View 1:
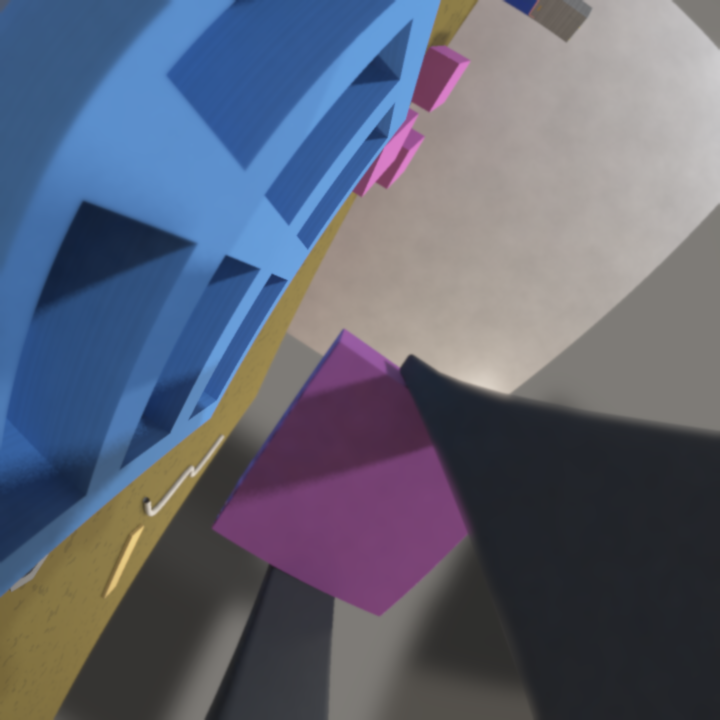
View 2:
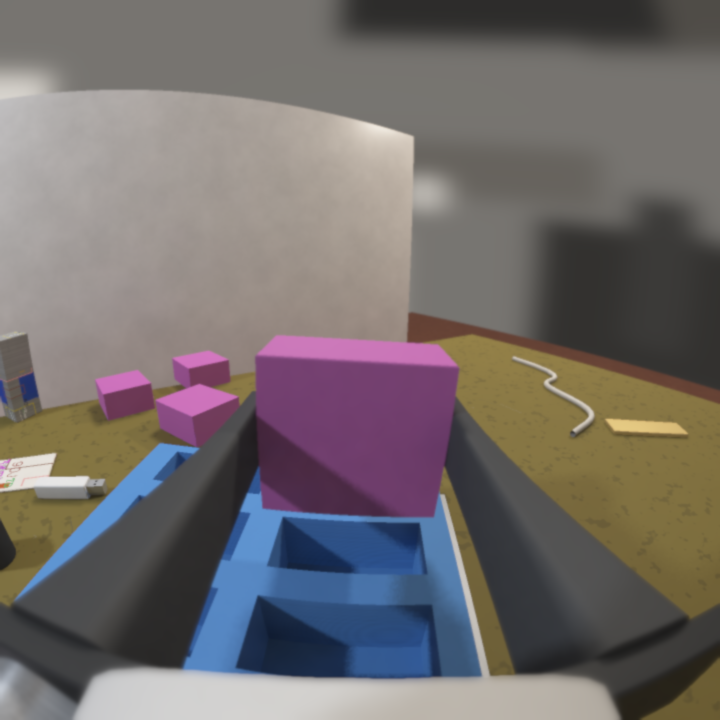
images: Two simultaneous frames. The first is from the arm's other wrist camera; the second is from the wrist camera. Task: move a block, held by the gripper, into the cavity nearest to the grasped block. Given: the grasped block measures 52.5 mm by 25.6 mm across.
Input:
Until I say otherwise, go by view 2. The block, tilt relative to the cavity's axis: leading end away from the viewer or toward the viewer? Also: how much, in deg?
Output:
0.9° toward
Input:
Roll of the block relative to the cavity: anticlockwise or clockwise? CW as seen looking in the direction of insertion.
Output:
Anticlockwise
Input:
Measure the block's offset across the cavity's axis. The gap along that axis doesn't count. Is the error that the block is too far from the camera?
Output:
No
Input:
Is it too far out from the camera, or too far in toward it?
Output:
Too far in toward the camera, 1.6 mm.
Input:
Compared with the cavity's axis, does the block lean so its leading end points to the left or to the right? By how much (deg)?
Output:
2.2° left
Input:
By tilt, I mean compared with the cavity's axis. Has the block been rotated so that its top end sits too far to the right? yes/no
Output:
yes
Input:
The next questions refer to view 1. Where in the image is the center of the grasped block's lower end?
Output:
(277, 425)
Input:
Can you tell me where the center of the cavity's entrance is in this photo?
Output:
(188, 363)
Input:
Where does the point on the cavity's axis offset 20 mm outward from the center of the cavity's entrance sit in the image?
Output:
(255, 409)
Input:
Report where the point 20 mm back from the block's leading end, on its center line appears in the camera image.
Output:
(347, 471)
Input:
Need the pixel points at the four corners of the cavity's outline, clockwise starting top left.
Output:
(225, 254), (261, 268), (170, 433), (119, 470)
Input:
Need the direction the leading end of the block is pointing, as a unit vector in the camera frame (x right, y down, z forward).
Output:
[-0.81, -0.57, -0.11]
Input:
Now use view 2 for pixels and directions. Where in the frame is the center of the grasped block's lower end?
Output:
(348, 492)
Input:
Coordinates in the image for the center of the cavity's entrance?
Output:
(348, 545)
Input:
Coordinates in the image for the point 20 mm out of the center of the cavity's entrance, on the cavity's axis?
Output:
(349, 504)
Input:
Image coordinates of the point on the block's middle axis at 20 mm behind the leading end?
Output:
(352, 439)
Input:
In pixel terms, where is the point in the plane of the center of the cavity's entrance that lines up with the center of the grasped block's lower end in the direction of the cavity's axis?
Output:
(348, 548)
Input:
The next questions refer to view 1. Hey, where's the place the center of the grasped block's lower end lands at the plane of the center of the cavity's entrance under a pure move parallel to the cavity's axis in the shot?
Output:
(185, 364)
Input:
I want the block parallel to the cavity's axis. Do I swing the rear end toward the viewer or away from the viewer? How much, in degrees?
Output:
1.7° toward
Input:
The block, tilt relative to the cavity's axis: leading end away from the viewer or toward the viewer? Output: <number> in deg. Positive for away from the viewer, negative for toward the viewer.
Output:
-1.7
